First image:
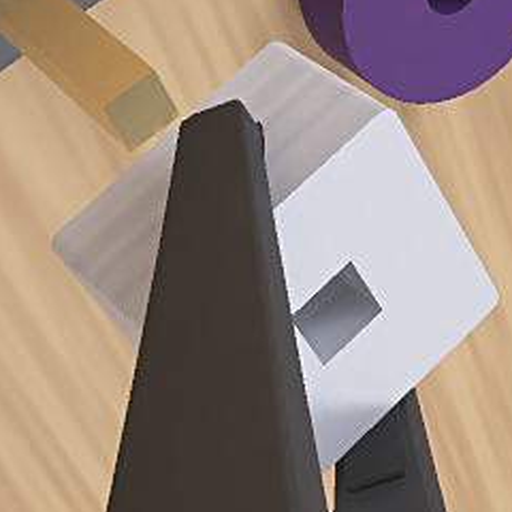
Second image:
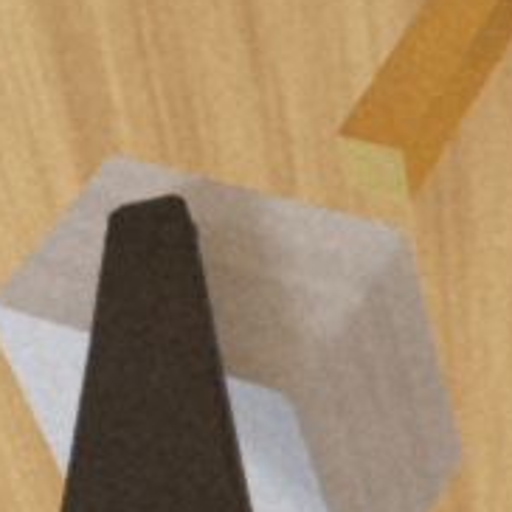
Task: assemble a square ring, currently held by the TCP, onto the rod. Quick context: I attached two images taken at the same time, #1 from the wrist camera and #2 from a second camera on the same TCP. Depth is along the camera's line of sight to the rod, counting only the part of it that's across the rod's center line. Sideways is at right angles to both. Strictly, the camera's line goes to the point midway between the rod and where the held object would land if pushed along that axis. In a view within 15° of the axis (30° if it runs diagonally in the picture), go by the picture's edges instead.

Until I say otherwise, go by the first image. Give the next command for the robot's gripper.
Tilt the square ring's rear end 3 degrees down in the image, pivoting on its leading end. Turn it 4 degrees clockwise, as seen from its rear end. Move the square ring 2.9 mm up in the image and 2.5 mm toward the camera. Then slide it straight on.
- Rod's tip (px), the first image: [142, 111]
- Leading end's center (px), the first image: [231, 232]
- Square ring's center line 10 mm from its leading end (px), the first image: [290, 278]
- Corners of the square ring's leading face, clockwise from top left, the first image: [43, 240], [276, 33], [393, 225], [190, 416]
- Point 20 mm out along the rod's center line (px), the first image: [240, 197]
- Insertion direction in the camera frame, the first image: [-0.56, -0.44, 0.71]
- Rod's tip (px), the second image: [373, 169]
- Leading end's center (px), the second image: [289, 309]
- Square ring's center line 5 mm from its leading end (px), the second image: [257, 353]
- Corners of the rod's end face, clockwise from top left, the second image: [335, 135], [401, 151], [410, 203], [345, 187]
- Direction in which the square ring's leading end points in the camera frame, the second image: [0.49, -0.70, 0.52]
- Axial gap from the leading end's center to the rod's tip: 19.5 mm
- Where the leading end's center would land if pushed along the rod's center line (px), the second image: [391, 149]
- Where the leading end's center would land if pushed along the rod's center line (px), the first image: [137, 146]
